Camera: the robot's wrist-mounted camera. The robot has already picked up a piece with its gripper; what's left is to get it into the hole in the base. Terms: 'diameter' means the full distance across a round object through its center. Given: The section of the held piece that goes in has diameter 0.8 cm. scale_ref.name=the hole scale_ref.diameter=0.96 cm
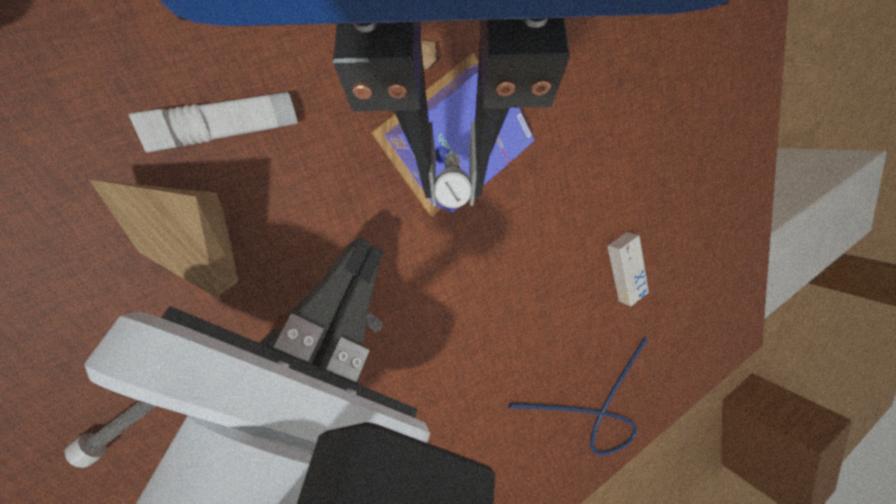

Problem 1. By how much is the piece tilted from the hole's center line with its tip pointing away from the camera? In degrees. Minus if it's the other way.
25

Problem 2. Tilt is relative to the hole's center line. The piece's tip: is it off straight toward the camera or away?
Away, by 25°.

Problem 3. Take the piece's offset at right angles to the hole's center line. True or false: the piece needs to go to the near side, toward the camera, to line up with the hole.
False

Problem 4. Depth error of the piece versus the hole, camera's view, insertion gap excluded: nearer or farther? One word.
nearer

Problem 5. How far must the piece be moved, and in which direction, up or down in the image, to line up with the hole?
2.1 mm up
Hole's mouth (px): (442, 154)
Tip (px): (452, 160)
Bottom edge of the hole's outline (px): (441, 163)
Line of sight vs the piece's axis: 17°
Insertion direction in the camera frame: [-0.45, -0.27, 0.85]
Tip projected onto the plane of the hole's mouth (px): (428, 157)
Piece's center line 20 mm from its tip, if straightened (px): (472, 162)
